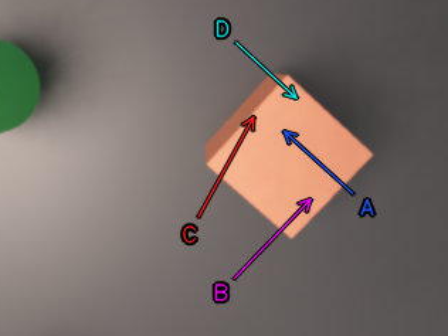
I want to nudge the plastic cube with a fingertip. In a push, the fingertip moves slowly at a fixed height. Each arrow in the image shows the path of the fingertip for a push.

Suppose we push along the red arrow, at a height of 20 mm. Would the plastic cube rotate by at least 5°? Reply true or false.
true
